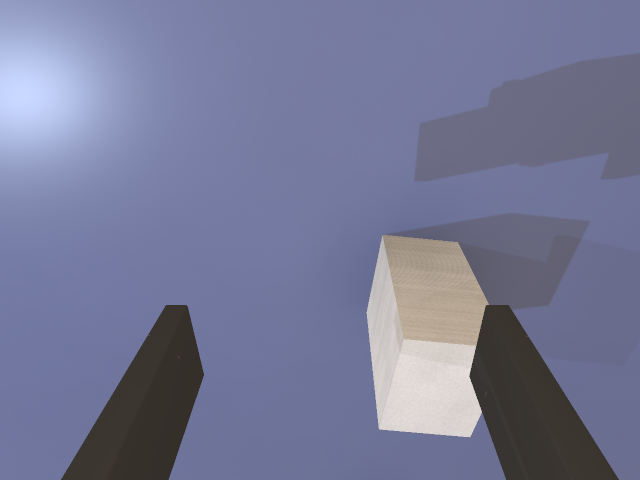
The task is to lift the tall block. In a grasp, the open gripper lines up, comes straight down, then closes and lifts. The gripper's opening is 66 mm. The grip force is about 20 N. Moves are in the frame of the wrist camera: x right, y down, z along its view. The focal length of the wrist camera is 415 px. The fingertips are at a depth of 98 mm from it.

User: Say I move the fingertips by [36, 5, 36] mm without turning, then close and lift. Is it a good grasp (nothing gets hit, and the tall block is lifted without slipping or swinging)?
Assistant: Yes

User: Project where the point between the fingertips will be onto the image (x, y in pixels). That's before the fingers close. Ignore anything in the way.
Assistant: [441, 329]

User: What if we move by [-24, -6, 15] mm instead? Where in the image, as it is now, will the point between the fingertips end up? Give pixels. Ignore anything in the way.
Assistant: [246, 306]
